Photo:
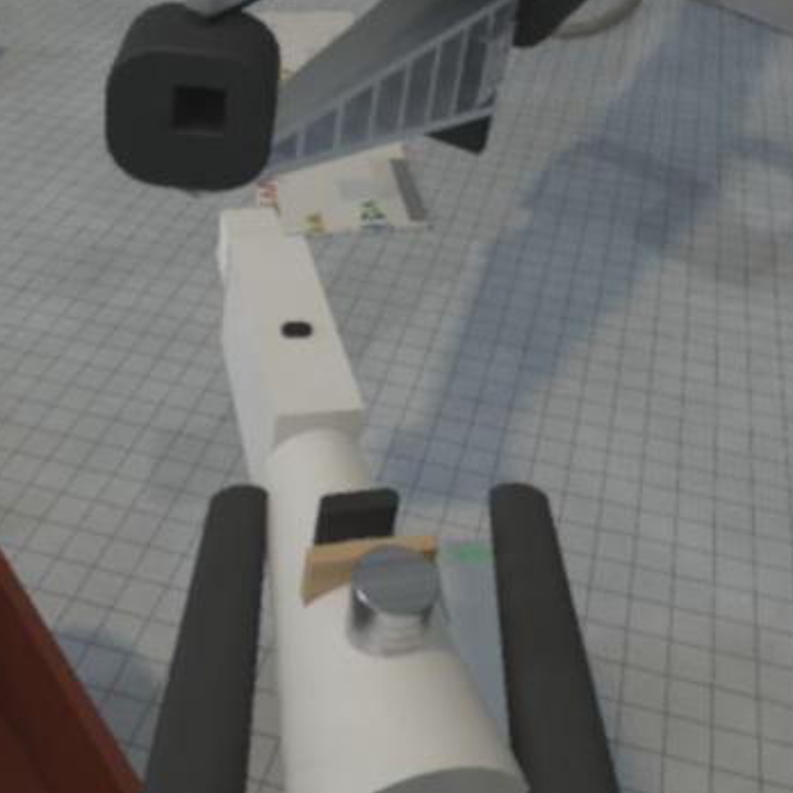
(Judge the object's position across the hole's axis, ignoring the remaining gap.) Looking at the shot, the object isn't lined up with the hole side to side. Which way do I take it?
Left

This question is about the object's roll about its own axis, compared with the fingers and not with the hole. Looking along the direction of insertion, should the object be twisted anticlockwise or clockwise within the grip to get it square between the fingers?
anticlockwise

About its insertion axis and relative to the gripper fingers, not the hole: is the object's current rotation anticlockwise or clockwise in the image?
clockwise

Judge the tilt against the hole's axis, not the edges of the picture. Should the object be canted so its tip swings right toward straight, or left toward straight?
Right

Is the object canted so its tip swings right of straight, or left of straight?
Left

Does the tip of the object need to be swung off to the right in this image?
Yes.
